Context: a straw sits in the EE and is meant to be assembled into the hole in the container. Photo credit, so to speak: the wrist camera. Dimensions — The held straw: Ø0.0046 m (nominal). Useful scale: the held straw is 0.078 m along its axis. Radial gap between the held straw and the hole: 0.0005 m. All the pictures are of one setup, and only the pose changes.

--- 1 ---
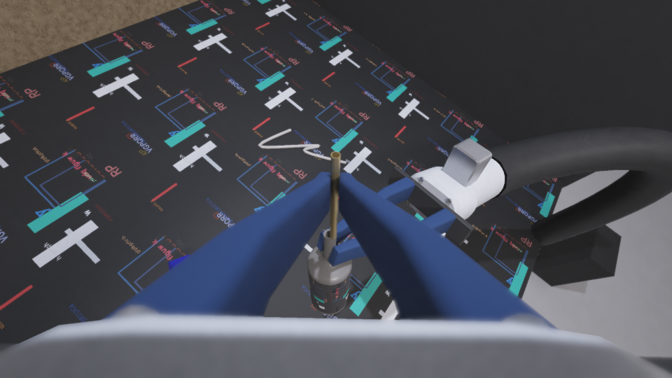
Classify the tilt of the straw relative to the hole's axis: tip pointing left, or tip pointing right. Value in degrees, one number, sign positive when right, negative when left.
0
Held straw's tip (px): (333, 236)
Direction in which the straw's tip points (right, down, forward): [-0.02, 0.62, 0.79]
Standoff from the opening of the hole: 0.03 cm

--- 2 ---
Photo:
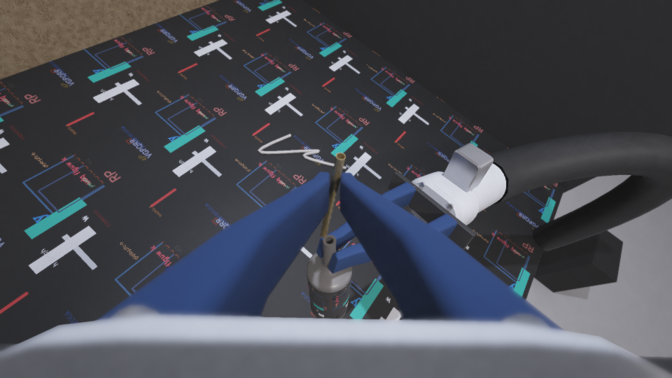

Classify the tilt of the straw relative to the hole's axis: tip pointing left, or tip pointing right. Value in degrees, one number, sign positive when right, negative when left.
-7
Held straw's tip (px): (323, 234)
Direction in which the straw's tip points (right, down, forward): [-0.14, 0.59, 0.79]
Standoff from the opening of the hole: 0.05 cm

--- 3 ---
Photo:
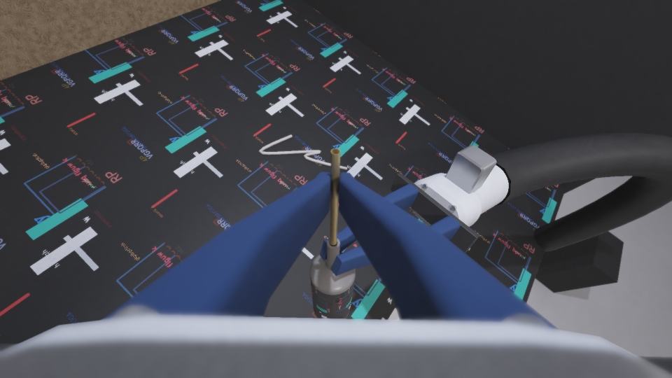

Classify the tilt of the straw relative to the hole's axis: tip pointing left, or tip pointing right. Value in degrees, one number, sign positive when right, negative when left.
0
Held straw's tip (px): (333, 242)
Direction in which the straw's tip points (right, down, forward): [-0.02, 0.68, 0.73]
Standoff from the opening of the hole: 0.08 cm

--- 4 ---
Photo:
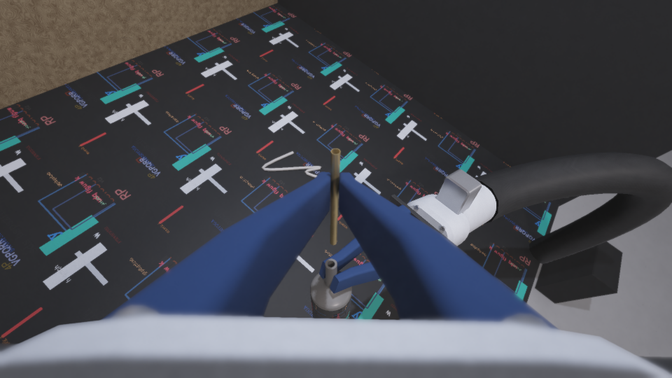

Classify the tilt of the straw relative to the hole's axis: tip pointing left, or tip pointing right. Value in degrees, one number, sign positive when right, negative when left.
0
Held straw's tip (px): (333, 242)
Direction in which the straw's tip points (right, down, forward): [-0.02, 0.68, 0.73]
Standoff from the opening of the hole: 2.98 cm

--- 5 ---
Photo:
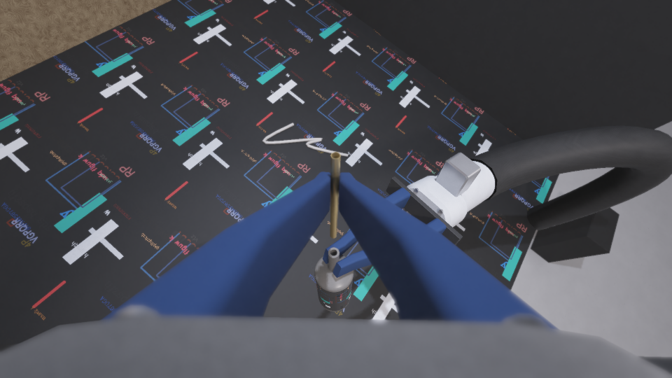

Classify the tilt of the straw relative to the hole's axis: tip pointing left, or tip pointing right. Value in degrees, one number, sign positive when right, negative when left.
-1
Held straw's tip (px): (333, 235)
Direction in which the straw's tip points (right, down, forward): [-0.02, 0.60, 0.80]
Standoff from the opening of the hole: 3.70 cm

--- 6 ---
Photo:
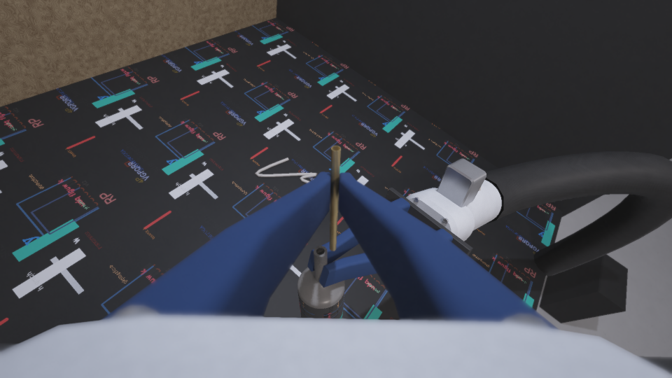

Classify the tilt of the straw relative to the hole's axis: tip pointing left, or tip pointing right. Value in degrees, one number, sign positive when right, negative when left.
0
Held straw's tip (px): (332, 248)
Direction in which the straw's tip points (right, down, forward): [-0.03, 0.75, 0.66]
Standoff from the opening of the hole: 0.06 cm

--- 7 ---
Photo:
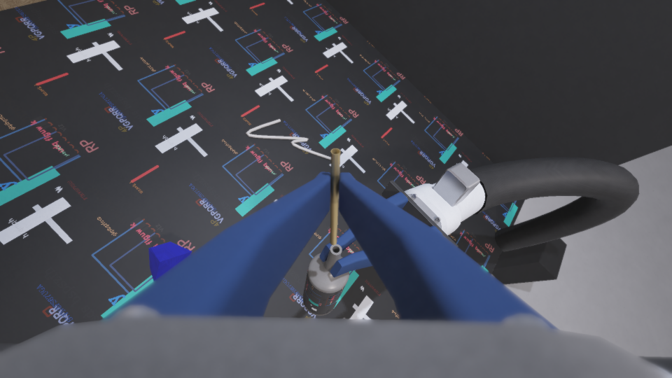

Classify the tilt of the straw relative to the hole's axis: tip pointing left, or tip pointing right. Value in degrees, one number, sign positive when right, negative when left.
8
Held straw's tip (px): (333, 242)
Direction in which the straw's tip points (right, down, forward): [-0.02, 0.68, 0.73]
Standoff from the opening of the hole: 2.09 cm

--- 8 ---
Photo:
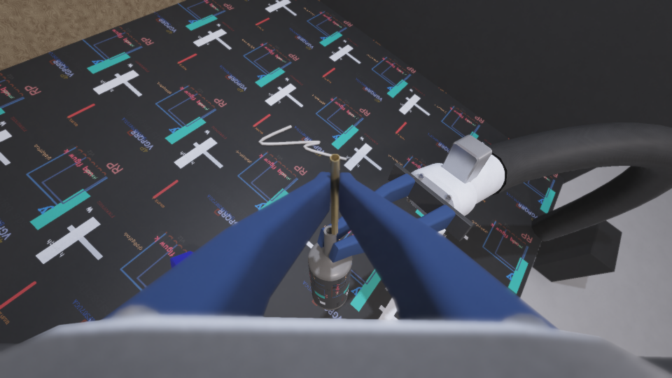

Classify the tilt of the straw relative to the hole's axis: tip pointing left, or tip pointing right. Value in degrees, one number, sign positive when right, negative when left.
1
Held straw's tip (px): (334, 232)
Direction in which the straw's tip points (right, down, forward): [-0.01, 0.56, 0.83]
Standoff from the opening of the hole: 0.04 cm
